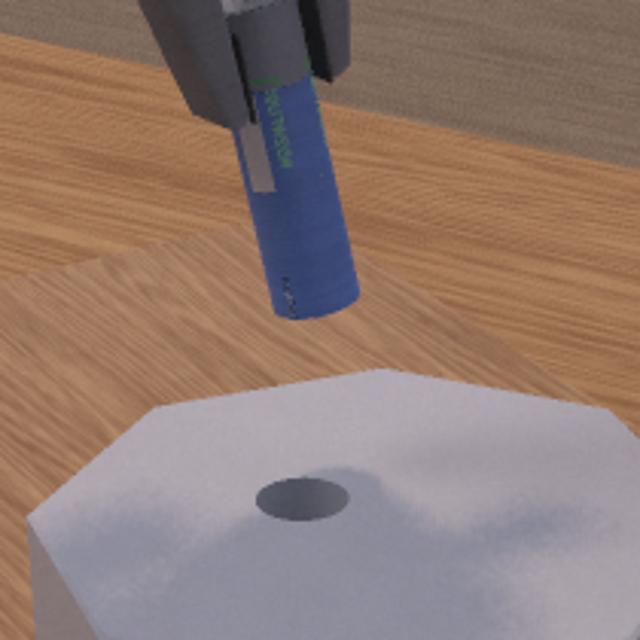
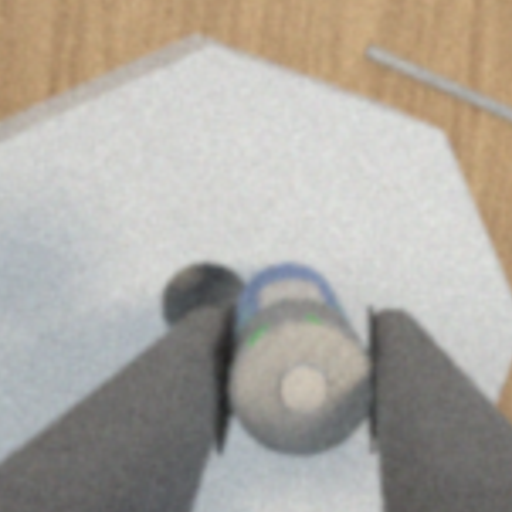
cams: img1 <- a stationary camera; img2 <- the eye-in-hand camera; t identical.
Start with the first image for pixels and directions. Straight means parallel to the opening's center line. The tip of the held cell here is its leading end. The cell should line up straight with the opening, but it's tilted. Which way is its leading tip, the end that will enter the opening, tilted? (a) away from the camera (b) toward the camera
b

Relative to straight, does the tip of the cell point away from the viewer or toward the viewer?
toward

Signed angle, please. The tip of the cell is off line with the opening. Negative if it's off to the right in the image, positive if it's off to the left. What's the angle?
-11°

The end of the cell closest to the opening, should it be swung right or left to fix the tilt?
It should be swung left.

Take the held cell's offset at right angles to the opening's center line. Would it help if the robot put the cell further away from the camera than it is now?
No

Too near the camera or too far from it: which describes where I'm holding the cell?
Too far from it.

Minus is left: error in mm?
4.0 mm
